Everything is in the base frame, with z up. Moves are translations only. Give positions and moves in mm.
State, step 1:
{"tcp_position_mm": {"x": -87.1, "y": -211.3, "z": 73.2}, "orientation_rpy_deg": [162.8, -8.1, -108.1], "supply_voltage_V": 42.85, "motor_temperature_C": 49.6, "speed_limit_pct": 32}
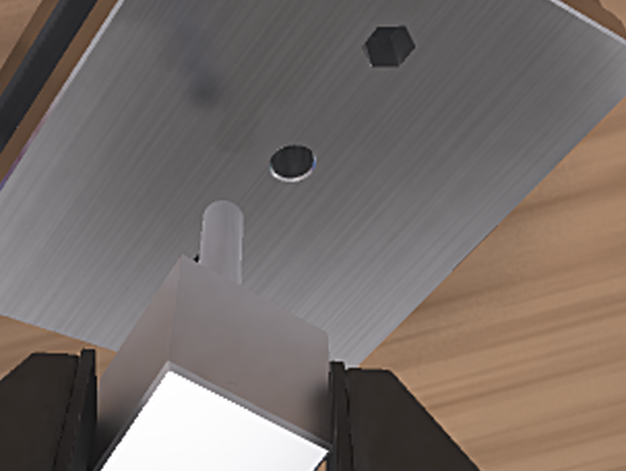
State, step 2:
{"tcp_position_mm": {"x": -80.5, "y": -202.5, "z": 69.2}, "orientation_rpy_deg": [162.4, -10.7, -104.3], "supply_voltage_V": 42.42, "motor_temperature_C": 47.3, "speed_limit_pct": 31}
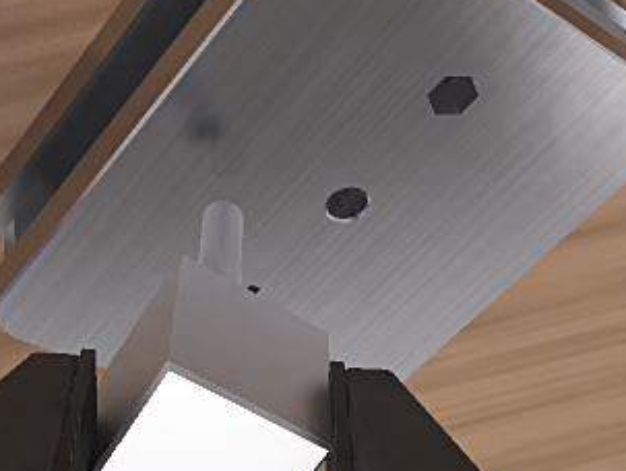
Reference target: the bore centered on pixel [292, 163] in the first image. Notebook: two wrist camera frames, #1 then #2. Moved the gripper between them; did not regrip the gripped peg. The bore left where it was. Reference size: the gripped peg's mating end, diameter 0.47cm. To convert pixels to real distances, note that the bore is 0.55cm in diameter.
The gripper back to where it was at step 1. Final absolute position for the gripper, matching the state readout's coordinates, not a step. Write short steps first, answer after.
Now at {"x": -80.5, "y": -202.5, "z": 69.2}
Move by {"x": -6.6, "y": -8.8, "z": 4.0}
x: -80.5 - 6.6 = -87.1
y: -202.5 - 8.8 = -211.3
z: 69.2 + 4.0 = 73.2
Answer: {"x": -87.1, "y": -211.3, "z": 73.2}
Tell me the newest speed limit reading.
31%
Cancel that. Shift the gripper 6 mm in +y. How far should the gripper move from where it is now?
{"x": 0.0, "y": 6.0, "z": 0.0}
